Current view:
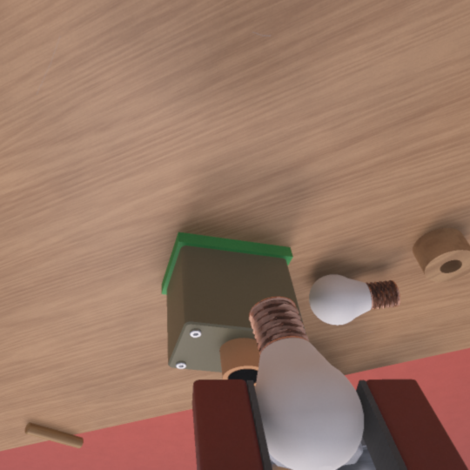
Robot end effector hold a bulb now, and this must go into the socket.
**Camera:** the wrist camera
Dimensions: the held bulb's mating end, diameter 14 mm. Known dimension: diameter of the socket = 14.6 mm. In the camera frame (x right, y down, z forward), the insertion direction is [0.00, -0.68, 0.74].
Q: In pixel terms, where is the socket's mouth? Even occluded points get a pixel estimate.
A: [245, 377]

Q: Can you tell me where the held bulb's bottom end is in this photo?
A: [272, 310]

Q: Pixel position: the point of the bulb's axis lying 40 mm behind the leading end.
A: [320, 456]

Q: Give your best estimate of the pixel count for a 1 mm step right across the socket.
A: 2.4

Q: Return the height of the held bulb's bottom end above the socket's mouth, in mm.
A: 15.4 mm

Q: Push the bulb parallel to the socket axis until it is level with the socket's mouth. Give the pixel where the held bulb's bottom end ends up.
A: [263, 269]

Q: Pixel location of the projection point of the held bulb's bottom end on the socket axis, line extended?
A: [250, 414]

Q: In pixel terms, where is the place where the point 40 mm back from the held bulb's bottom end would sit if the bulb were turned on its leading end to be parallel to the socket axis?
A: [304, 460]

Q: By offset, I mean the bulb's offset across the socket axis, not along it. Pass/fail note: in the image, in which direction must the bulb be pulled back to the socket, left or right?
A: Left

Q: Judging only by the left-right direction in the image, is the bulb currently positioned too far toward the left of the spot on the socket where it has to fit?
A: No

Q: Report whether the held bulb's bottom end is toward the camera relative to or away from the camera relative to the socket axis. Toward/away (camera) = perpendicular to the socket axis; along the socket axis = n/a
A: Toward

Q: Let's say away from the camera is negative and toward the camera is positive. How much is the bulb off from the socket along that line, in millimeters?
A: +68.9 mm

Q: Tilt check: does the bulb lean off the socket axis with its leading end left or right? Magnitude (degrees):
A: Left, 5°

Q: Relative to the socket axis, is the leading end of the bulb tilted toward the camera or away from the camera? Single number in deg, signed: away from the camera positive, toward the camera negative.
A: 2

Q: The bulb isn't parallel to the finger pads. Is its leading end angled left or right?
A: Left

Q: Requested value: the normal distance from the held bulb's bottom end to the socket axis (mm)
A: 70.1 mm
